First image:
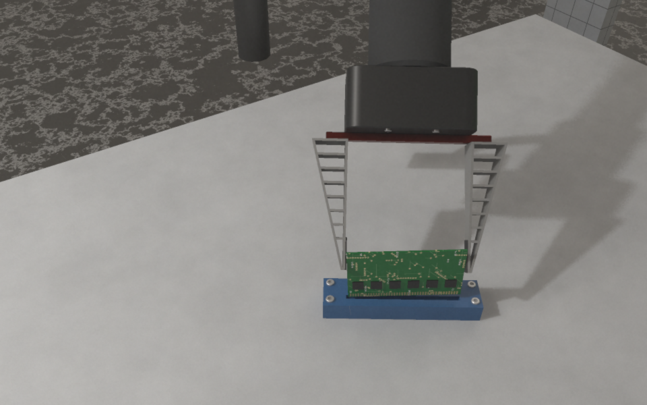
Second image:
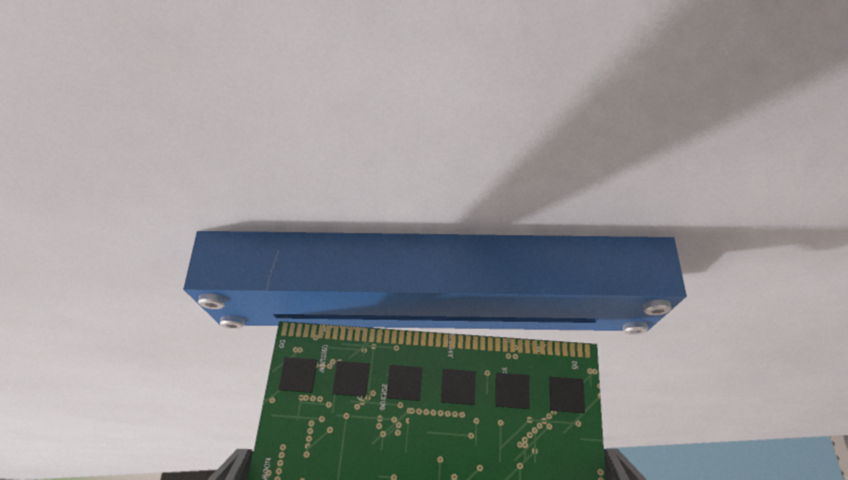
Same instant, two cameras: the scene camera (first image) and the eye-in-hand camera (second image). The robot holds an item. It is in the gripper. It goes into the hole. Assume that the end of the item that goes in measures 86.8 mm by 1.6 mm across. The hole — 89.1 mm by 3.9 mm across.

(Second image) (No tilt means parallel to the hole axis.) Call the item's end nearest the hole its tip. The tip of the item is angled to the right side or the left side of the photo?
It is angled to the right side.

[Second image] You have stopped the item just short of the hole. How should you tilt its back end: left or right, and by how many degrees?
Right, 3°

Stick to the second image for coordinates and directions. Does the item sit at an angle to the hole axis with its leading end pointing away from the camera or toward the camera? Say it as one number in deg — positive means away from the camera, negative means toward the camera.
-1
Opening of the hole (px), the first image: (402, 297)
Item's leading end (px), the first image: (403, 294)
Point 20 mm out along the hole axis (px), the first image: (405, 280)
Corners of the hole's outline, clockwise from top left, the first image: (345, 294), (459, 296), (460, 300), (346, 298)
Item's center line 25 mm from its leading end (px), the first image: (405, 274)
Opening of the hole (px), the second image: (435, 318)
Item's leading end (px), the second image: (436, 332)
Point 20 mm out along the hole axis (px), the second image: (434, 392)
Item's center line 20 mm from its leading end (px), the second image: (431, 408)
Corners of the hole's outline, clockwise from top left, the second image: (272, 313), (599, 318), (595, 323), (275, 318)
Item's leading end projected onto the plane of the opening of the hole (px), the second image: (436, 318)
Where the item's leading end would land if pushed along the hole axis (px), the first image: (403, 298)

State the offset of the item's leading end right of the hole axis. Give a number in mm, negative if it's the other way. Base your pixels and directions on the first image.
0.5

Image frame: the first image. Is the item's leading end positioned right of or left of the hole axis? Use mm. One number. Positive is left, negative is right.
-0.5
